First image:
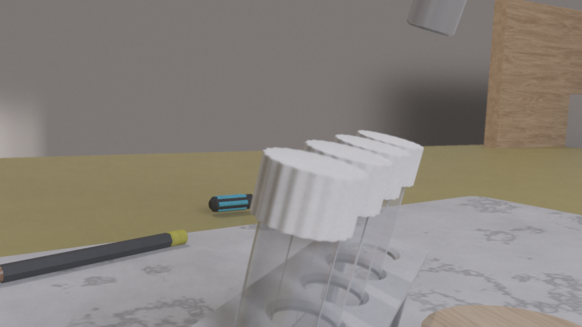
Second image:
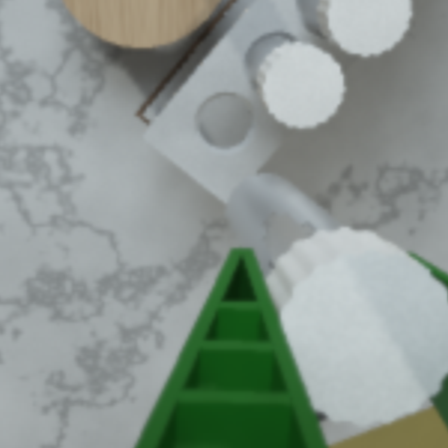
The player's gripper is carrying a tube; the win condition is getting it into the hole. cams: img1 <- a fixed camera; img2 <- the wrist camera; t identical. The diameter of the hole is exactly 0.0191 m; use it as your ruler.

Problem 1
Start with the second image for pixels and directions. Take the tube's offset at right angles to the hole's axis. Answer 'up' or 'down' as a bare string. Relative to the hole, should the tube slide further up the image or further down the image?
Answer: up

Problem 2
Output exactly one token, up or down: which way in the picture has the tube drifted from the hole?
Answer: down

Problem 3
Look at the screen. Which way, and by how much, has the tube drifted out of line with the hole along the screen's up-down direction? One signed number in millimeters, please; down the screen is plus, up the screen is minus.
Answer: +2.1 mm

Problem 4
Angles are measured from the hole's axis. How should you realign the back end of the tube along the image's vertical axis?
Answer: Tilt it down

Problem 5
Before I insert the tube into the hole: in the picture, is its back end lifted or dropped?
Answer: Lifted

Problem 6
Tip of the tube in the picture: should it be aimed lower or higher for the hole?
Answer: higher
